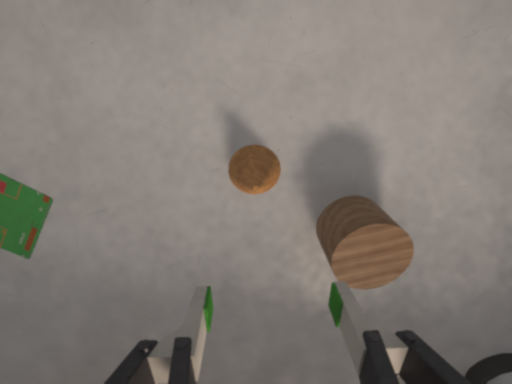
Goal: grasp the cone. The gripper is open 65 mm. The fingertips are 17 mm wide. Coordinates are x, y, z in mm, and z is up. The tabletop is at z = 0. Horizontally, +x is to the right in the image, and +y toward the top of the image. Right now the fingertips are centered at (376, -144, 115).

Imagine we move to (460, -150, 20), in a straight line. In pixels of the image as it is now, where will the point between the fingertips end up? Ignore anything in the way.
(352, 216)

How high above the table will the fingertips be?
20 mm

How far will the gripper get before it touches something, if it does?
About 85 mm

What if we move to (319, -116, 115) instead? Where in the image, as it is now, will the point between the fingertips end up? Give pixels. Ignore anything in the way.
(157, 257)

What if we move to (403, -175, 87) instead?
(303, 295)

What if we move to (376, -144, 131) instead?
(273, 321)

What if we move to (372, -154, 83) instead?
(260, 269)

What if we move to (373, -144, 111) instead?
(263, 289)

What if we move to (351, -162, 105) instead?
(227, 304)

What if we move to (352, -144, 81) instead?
(230, 255)
